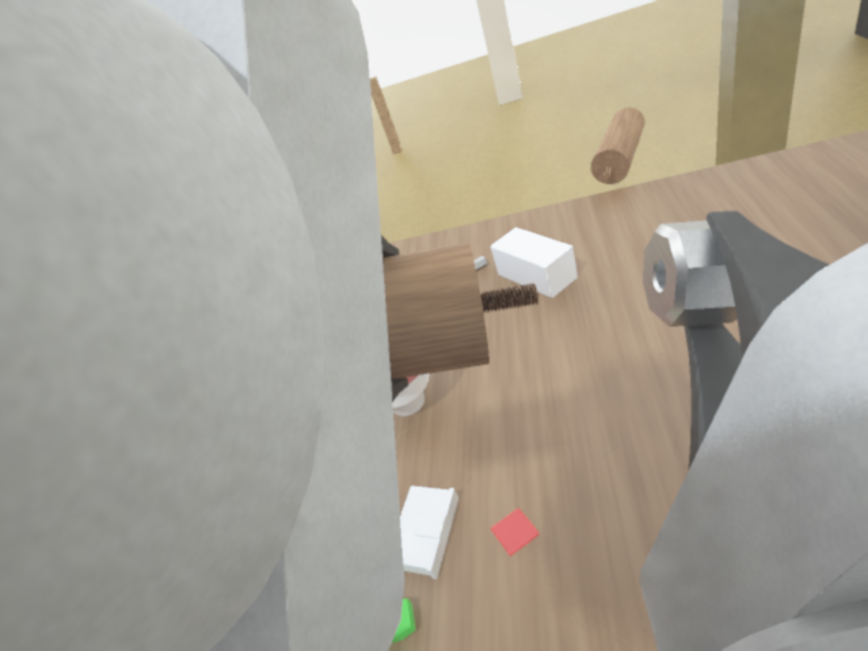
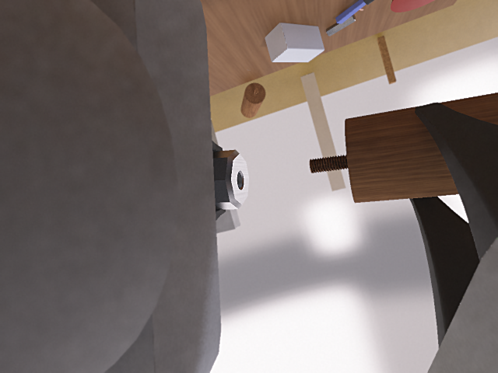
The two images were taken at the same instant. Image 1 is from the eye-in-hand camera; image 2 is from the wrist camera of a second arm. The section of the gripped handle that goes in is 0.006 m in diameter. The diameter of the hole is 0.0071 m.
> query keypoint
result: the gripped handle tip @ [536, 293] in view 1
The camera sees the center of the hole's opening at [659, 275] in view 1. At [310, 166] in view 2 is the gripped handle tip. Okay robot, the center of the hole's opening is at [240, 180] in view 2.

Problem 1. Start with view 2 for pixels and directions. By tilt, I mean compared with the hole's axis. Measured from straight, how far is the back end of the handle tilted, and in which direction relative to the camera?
4°, toward the camera
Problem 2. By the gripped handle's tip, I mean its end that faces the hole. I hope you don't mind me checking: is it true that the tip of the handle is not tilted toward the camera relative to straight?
Yes
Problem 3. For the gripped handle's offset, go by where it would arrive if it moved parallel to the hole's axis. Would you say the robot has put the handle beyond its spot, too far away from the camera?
Yes
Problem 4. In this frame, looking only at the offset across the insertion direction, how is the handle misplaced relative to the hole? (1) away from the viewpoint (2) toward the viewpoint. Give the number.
1
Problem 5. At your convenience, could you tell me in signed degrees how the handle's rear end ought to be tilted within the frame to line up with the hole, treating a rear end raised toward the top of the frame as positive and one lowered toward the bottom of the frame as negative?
-4°
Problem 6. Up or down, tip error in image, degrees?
Down 4°
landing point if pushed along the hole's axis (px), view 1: [653, 285]
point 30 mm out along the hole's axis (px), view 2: [312, 177]
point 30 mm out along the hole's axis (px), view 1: [536, 283]
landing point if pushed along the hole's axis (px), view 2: [241, 170]
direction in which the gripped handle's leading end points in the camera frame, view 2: [-0.91, 0.10, 0.40]
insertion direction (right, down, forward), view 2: [-0.94, 0.04, 0.33]
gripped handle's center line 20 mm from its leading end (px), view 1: [459, 306]
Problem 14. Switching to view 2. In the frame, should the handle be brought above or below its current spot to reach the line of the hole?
Below
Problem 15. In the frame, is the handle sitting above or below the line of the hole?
Above
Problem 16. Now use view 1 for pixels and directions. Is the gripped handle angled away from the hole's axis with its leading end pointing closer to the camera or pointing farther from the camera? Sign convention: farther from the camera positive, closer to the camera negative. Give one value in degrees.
+1
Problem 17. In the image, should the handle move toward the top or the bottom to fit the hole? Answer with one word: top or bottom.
top
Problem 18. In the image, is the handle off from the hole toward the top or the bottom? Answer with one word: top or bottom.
bottom
